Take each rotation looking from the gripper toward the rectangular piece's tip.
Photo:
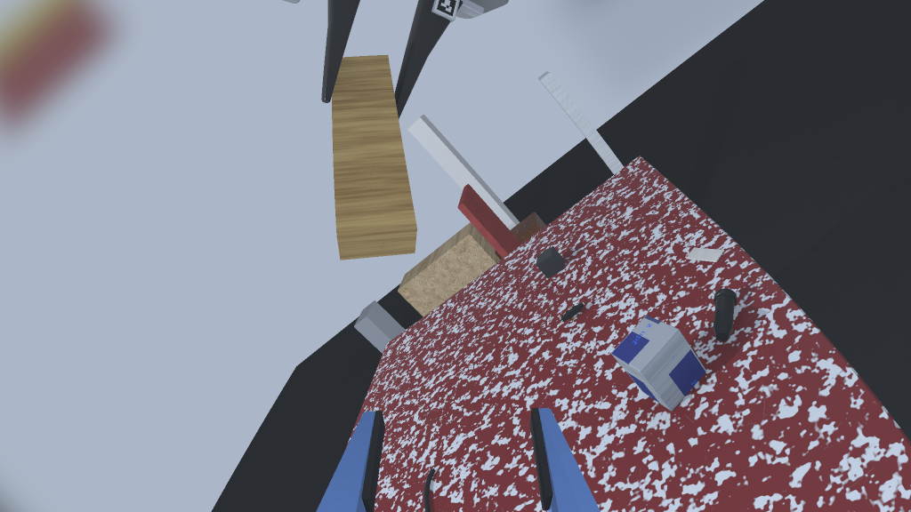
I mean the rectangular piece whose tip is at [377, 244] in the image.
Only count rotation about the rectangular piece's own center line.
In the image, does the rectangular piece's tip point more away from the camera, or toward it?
Toward

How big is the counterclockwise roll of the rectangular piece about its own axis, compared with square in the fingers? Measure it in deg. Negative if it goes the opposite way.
-27

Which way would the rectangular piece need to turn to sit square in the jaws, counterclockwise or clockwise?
Counterclockwise
